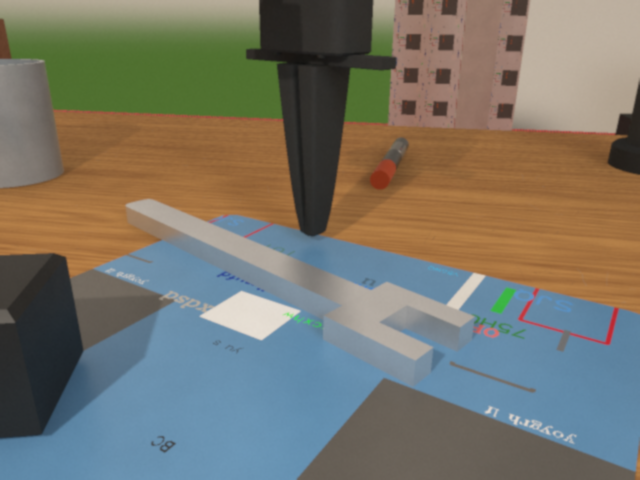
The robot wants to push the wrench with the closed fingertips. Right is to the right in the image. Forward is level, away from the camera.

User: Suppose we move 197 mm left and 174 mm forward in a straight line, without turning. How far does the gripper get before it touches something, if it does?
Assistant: All the way
